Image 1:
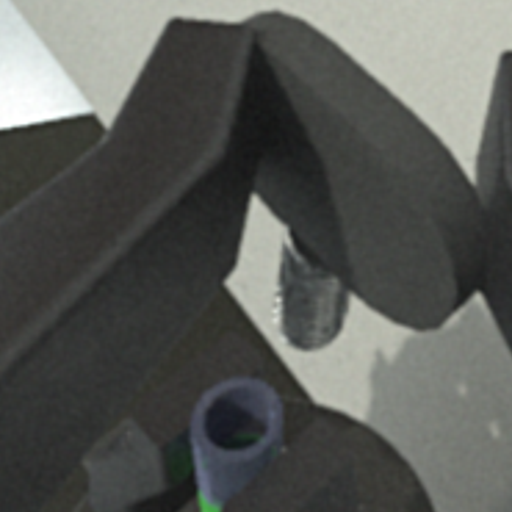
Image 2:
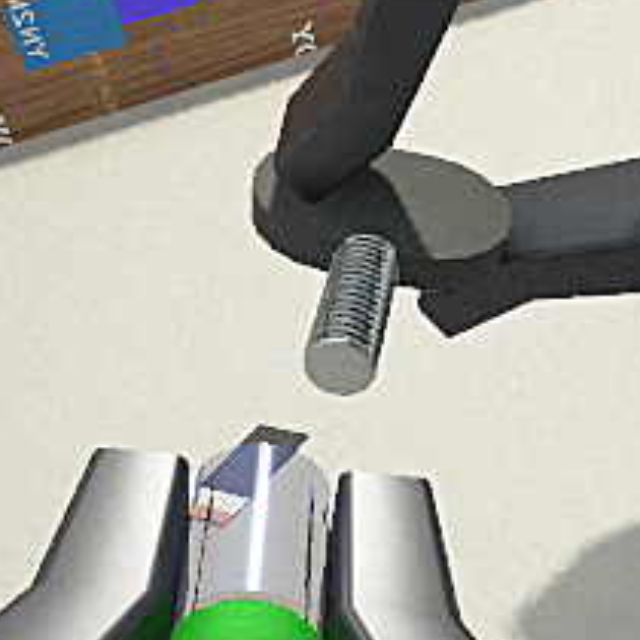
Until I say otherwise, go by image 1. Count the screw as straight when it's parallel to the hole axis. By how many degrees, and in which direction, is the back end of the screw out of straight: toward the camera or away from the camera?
9°, toward the camera

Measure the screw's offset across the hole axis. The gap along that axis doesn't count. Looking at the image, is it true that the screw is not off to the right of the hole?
No

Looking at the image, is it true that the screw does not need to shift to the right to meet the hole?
Yes

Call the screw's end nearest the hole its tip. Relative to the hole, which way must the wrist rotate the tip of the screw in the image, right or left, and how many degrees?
Right, 3 degrees
